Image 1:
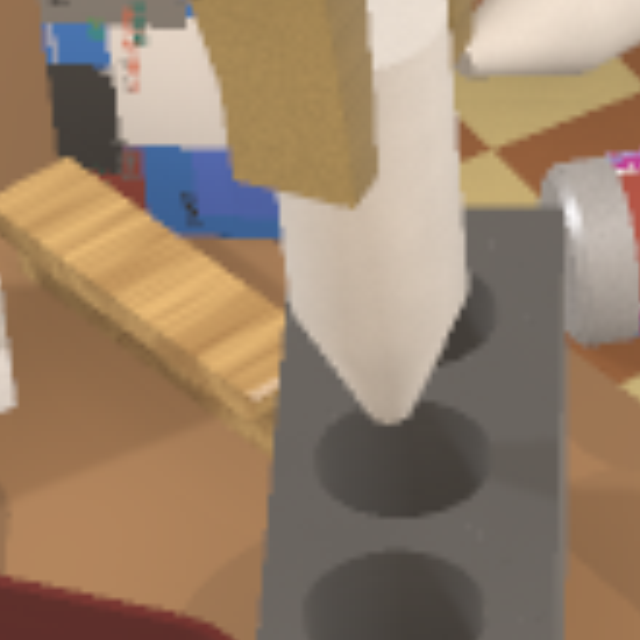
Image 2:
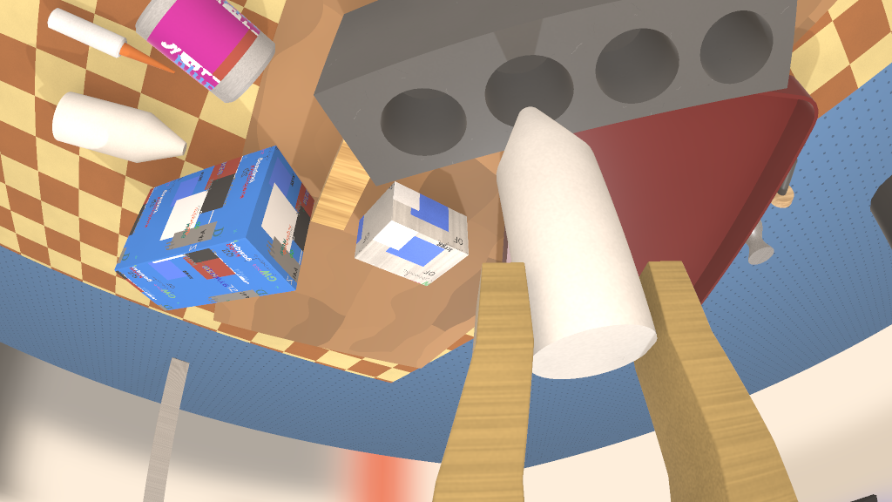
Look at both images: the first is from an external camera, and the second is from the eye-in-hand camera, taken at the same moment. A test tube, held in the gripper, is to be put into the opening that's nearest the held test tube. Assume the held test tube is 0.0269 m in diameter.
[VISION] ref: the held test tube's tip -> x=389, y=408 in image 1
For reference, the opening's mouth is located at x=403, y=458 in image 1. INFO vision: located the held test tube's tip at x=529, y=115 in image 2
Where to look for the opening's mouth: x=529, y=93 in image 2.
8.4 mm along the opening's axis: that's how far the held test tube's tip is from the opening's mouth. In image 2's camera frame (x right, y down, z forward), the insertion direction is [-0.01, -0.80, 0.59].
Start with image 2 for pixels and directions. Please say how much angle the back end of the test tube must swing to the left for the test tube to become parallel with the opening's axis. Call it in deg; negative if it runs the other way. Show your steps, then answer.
Tip at x=529, y=115
50 mm back along its center line: x=568, y=252
If it were straight, that would be at x=557, y=251
The difference has a component of 10.5 px to the right
At about 4.35 px/mm, that's 10.5 / 4.35 = 2.4 mm
Its back end leans asin(2.4 / 50) = 3° that way, so its tip points to the left
Answer: 3
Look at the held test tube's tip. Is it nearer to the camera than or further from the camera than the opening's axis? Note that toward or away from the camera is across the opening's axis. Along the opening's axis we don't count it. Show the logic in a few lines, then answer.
Image 2: tip at x=529, y=115, opening at x=529, y=93
Image 1: tip at x=389, y=408, opening at x=403, y=458
Let g be the gap along the axis, d the offset away from image 2's camera, and s the offset to the right in image 2
s ≈ -1.8 mm
In image 2 it looks 6.4 mm out along the axis: 0.58 g + 0.81 d + 0.01 s = 6.4
In image 1 it looks -1.7 mm across the axis (right is positive): -0.99 d - 0.11 s = -1.7
Solving: g = 8.4 mm, d = 1.9 mm
Answer: further
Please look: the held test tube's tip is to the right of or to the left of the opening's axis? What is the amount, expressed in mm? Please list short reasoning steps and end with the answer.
Tip at x=529, y=115, opening at x=529, y=93
Gap along the axis ≈ 8.4 mm
Pushed straight in, it lands at x=525, y=99
Its miss has a component of 5.7 px to the left
Scale that way ≈ 3.2 px/mm
Offset = 5.7 / 3.2 = 1.8 mm
Answer: left, 1.8 mm
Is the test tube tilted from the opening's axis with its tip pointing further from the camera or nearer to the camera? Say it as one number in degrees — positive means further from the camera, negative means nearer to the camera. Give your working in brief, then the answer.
Tip at x=529, y=115
50 mm back along its center line: x=568, y=252
If it were straight, that would be at x=557, y=251
The difference has a component of 3.4 px further from the camera
At about 2.51 px/mm, that's 3.4 / 2.51 = 1.4 mm
Its back end leans asin(1.4 / 50) = 2° that way, so its tip points nearer to the camera
Answer: -2
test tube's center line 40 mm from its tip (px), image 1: x=370, y=207
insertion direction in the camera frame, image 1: [0.01, 0.67, 0.74]
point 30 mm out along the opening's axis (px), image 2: x=545, y=158
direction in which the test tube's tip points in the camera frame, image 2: [-0.06, -0.81, 0.58]
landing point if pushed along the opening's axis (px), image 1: x=391, y=450
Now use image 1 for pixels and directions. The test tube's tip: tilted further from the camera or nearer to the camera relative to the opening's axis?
further
